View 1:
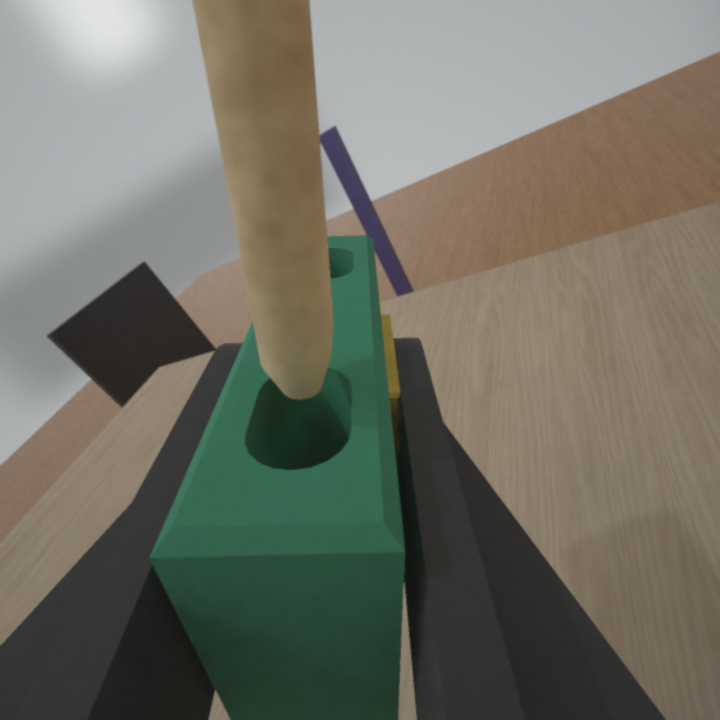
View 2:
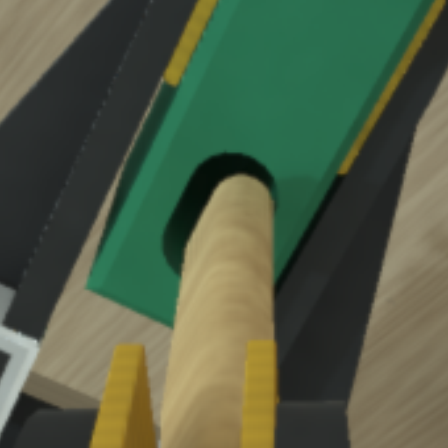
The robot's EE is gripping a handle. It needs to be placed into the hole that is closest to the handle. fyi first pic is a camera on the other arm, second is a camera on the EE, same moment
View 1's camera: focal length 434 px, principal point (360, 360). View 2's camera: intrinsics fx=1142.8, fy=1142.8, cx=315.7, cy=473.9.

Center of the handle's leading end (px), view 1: (304, 376)
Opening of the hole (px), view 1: (302, 409)
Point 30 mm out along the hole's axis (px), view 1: (246, 0)
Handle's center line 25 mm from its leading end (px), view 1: (264, 56)
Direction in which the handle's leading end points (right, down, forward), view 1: [0.03, 0.84, 0.55]
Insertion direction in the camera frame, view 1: [0.03, 0.84, 0.54]
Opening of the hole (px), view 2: (219, 221)
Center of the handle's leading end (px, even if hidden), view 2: (229, 215)
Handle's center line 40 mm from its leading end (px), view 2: (214, 420)
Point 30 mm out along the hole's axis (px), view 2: (207, 357)
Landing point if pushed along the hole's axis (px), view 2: (230, 206)
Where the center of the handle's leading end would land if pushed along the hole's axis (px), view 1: (306, 396)

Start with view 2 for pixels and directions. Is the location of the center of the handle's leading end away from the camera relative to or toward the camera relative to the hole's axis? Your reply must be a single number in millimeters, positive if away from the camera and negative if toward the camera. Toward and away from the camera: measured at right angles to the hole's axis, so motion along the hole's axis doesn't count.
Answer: -1.7

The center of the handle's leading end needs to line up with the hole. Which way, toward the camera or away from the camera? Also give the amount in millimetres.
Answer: Away, 1.7 mm
